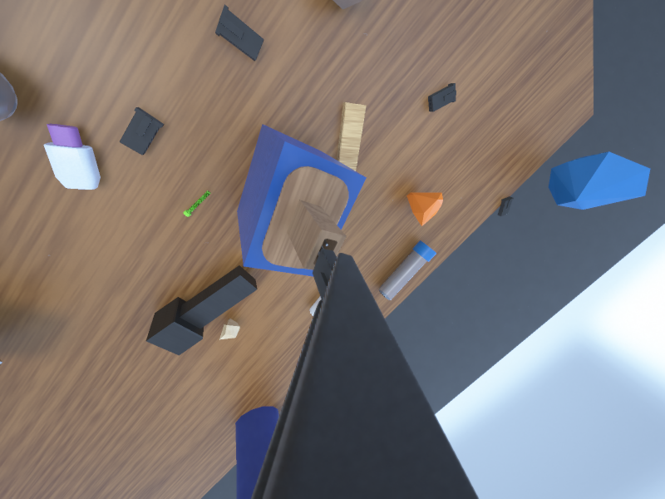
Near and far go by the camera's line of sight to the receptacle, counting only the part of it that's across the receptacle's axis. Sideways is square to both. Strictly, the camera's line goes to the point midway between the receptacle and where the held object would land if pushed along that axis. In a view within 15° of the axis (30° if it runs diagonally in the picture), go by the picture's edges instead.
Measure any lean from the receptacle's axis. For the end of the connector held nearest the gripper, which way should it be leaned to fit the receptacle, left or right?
right
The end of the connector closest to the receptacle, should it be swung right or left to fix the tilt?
It should be swung left.
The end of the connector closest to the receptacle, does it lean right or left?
It leans right.
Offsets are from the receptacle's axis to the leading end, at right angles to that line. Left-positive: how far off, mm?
2.9 mm
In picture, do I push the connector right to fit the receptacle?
Yes
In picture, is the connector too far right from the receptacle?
No
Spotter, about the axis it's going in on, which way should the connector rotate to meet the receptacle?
Clockwise
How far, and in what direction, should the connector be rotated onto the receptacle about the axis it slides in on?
4.7 degrees clockwise
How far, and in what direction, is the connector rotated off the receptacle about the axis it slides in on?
4.7 degrees counterclockwise
